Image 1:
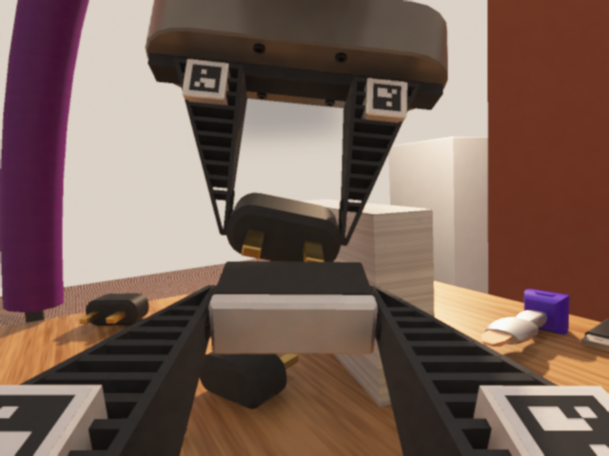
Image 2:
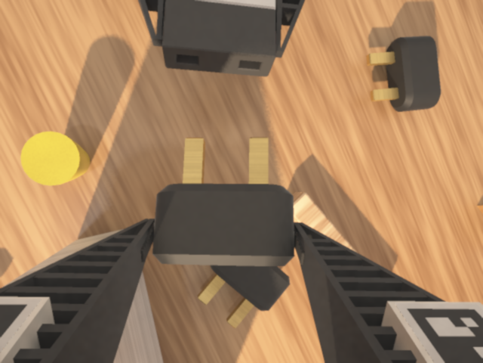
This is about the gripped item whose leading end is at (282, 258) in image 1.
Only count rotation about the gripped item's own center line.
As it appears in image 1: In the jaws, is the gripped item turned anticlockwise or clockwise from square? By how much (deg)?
7° clockwise
